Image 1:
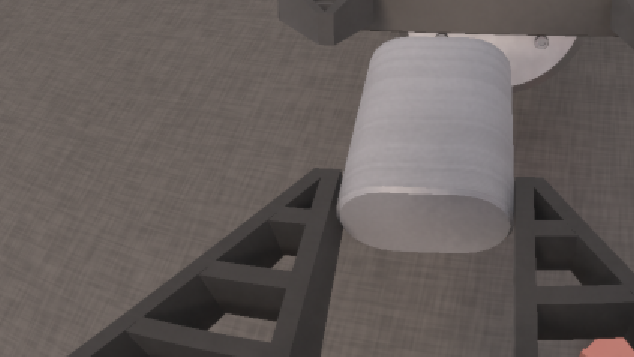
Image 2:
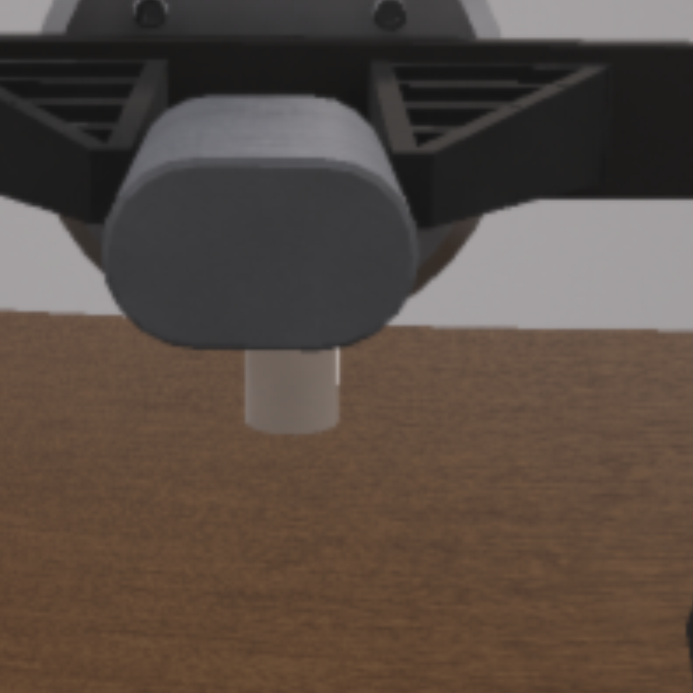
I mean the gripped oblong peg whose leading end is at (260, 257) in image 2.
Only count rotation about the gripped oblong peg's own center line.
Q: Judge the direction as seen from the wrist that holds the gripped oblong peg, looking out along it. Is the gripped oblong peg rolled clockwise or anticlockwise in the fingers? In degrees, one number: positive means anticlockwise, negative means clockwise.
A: 0
